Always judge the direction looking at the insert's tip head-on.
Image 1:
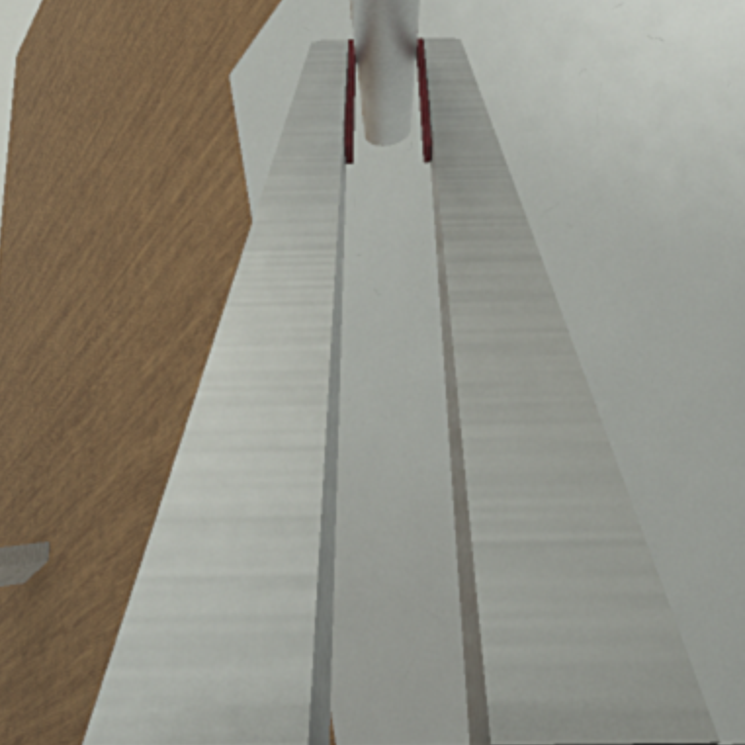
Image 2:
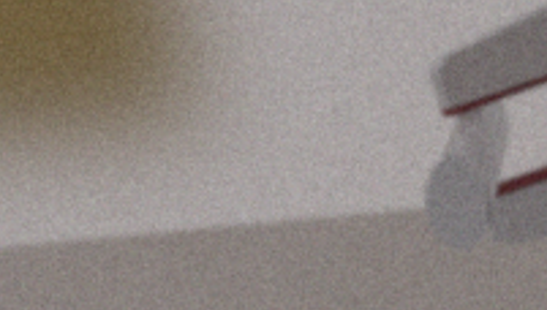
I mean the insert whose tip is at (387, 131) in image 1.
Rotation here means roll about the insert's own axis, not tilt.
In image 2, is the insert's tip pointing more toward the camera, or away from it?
Toward
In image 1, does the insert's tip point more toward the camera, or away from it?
Away
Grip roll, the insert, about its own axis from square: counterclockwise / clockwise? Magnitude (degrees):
Clockwise, 13°
